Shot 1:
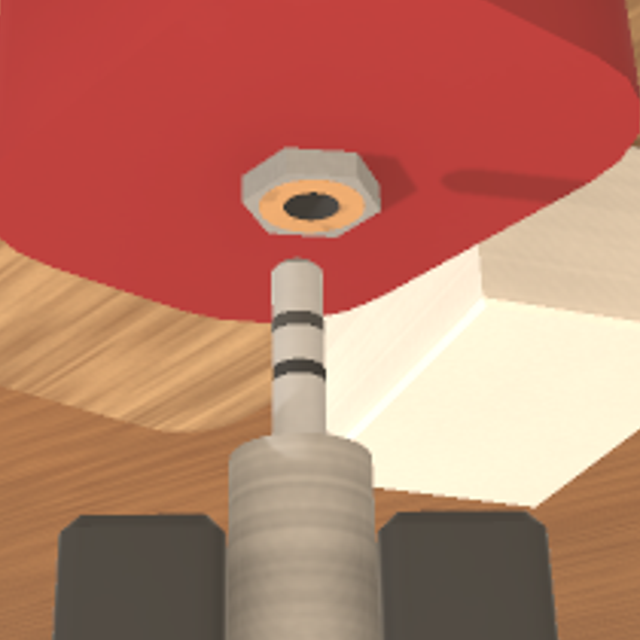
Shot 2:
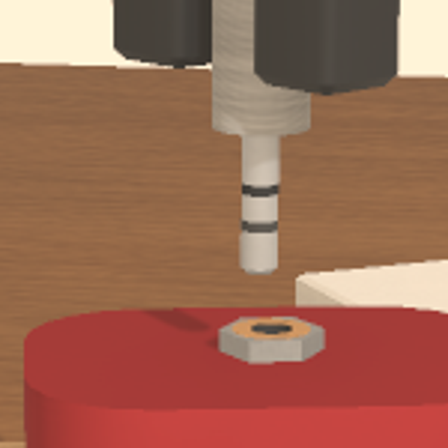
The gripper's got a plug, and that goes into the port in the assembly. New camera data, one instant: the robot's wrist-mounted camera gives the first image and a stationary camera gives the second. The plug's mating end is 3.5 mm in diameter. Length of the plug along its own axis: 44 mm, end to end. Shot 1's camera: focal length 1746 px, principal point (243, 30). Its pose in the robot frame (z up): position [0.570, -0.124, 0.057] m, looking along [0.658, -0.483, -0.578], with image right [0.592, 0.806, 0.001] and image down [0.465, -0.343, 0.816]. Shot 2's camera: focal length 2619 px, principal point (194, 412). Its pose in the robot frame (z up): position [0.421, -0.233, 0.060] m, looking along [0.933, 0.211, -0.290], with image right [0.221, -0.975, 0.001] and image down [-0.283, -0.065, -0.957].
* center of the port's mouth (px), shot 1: (311, 206)
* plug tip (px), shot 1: (296, 266)
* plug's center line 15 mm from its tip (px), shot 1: (300, 475)
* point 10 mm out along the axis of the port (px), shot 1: (315, 332)
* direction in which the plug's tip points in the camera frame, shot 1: [0.00, -0.82, 0.58]
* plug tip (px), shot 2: (259, 272)
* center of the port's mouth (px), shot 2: (271, 329)
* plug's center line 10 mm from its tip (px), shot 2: (260, 169)
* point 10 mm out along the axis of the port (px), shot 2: (272, 228)
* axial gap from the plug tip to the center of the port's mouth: 6.4 mm
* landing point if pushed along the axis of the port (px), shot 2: (258, 336)
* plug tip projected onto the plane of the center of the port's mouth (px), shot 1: (295, 186)
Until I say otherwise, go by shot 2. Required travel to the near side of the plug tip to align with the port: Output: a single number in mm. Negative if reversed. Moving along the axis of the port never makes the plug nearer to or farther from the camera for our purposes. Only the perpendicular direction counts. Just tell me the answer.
-2.9
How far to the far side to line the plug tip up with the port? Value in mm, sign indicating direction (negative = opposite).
2.9
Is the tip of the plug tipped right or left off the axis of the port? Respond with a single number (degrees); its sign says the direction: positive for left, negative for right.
0
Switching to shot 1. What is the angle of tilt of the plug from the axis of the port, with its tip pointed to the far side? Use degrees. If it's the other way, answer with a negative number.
0
